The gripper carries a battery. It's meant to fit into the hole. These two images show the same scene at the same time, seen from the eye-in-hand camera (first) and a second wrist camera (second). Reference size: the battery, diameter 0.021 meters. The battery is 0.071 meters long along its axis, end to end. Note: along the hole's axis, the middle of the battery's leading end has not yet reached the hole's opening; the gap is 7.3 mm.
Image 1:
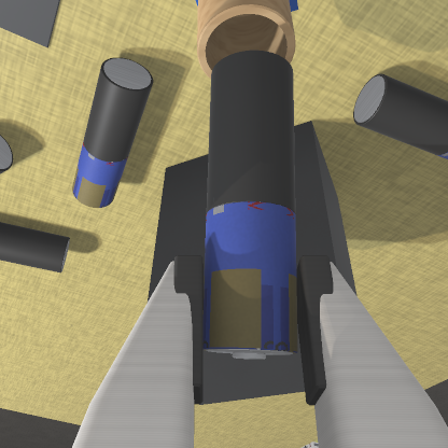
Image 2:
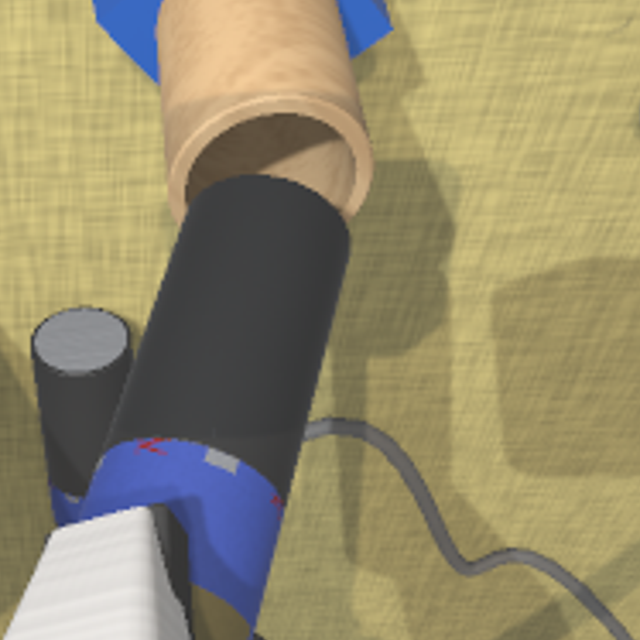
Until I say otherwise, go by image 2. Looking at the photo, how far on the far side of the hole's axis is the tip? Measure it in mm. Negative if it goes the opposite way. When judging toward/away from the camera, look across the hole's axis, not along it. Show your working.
Image 2: tip at (266, 237), hole at (269, 186)
Image 1: tip at (251, 74), hole at (246, 51)
Let g be the gap along the axis, d the offset away from image 2's camera, and s the offset to the right in image 2
s ≈ -1.4 mm
In image 2 it looks 5.9 mm out along the axis: 0.64 g + 0.77 d + 0.01 s = 5.9
In image 1 it looks 1.1 mm across the axis (right is positive): 0.95 d + 0.32 s = 1.1
Solving: g = 7.3 mm, d = 1.6 mm
Answer: 1.6
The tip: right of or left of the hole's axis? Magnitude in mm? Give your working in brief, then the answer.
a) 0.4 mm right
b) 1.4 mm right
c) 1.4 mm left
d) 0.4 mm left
Tip at (266, 237), hole at (269, 186)
Gap along the axis ≈ 7.3 mm
Pushed straight in, it lands at (260, 198)
Its miss has a component of 11.0 px left
Scale that way ≈ 8.06 px/mm
Offset = 11.0 / 8.06 = 1.4 mm
Answer: c
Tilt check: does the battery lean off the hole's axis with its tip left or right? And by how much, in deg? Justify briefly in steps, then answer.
Tip at (266, 237)
30 mm back along its center line: (207, 431)
If it were straight, that would be at (292, 423)
The difference has a component of 86.4 px left
At about 9.17 px/mm, that's 86.4 / 9.17 = 9.4 mm
Its back end leans asin(9.4 / 30) = 18° that way, so its tip points right
Answer: Right, 18°
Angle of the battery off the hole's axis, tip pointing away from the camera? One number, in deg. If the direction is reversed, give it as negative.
-2
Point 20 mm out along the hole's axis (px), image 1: (249, 102)
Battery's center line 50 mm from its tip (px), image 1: (249, 263)
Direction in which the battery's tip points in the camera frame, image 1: [0.04, -0.96, 0.27]
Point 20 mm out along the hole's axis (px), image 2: (286, 298)
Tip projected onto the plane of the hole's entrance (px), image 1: (250, 57)
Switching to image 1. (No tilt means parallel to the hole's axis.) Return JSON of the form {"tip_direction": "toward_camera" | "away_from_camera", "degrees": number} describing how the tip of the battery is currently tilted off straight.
{"tip_direction": "toward_camera", "degrees": 18}
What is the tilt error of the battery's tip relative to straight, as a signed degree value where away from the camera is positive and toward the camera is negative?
-18°
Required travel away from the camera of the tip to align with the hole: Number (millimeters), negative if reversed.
-1.8
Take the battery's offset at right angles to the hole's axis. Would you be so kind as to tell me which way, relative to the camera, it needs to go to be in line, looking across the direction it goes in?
Toward the camera
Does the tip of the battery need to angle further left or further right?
Further left
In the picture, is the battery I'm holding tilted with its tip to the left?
No
